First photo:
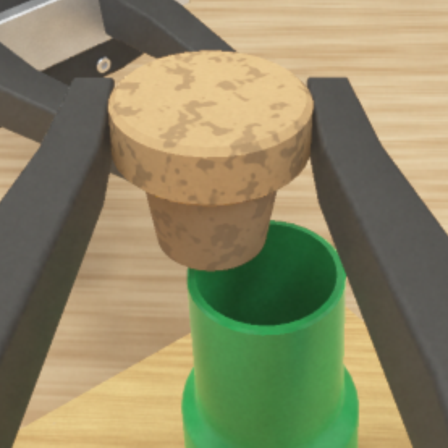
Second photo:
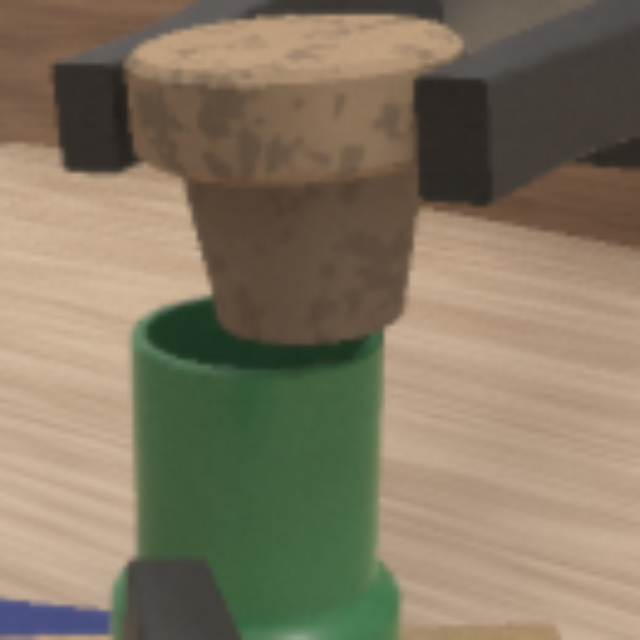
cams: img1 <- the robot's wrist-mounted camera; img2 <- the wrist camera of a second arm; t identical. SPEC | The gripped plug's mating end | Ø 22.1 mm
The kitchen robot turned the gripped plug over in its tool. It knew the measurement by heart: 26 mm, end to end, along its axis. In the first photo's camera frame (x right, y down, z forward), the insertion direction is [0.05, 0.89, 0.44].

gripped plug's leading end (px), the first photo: (211, 233)
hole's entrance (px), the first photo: (265, 271)
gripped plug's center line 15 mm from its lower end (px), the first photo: (211, 156)
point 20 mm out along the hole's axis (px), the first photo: (262, 170)
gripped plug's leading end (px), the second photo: (311, 311)
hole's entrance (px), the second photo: (257, 329)
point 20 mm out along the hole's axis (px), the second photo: (255, 134)
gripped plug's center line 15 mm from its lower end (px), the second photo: (301, 158)
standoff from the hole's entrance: 4.5 mm
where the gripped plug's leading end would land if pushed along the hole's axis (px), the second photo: (311, 356)
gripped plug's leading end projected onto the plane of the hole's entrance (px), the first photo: (212, 254)
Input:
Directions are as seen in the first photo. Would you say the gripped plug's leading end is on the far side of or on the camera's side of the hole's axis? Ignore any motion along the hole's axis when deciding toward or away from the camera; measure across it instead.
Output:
far side
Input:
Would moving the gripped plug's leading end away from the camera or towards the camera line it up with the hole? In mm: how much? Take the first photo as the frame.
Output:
4.3 mm towards
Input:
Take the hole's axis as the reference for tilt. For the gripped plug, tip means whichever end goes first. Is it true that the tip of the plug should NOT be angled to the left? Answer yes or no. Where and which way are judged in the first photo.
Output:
yes
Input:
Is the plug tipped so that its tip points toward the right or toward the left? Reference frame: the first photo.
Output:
Its tip points toward the left.
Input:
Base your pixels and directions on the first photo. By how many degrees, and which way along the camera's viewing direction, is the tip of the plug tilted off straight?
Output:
2° toward the camera
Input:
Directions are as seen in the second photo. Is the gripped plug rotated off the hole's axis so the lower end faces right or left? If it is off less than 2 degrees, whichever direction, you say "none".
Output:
right
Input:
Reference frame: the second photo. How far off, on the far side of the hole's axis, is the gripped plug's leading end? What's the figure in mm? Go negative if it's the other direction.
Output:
-7.9
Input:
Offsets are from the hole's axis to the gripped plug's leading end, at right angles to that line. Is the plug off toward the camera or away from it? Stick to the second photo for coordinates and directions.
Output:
toward
